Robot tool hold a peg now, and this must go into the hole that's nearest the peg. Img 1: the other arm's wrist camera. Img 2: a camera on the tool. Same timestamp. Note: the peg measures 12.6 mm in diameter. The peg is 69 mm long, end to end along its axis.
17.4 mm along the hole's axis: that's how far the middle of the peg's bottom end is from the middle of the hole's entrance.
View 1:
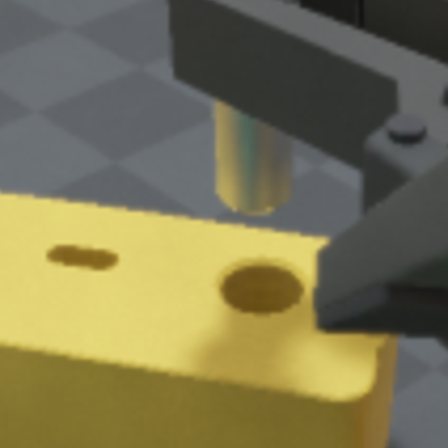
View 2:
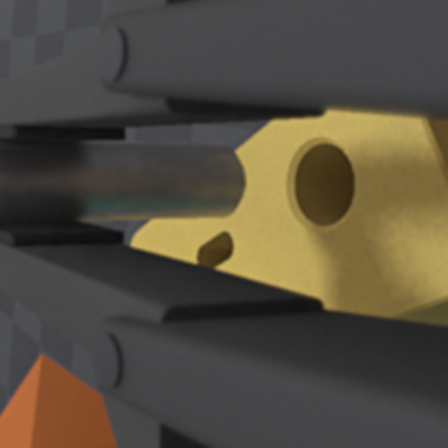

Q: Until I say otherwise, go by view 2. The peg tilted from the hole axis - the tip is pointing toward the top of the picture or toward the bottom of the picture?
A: up
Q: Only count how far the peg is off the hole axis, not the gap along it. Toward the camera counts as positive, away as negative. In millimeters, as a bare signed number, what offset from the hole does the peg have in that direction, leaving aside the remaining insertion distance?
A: -1
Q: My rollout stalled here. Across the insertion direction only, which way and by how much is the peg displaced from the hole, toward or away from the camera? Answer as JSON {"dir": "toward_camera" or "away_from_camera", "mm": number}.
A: {"dir": "away_from_camera", "mm": 1}
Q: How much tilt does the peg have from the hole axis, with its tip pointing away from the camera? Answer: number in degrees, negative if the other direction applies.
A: -1
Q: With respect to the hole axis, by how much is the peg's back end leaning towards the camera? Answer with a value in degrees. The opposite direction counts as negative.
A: -1
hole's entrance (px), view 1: [261, 284]
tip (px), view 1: [256, 199]
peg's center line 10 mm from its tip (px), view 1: [254, 149]
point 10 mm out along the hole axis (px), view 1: [262, 238]
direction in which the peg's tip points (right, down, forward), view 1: [-0.03, 0.67, 0.74]
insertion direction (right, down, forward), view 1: [-0.07, 0.69, 0.72]
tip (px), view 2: [231, 180]
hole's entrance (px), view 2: [318, 184]
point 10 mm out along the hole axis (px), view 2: [272, 182]
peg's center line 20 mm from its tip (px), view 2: [125, 180]
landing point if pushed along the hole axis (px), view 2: [312, 184]
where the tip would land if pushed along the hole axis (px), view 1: [255, 281]
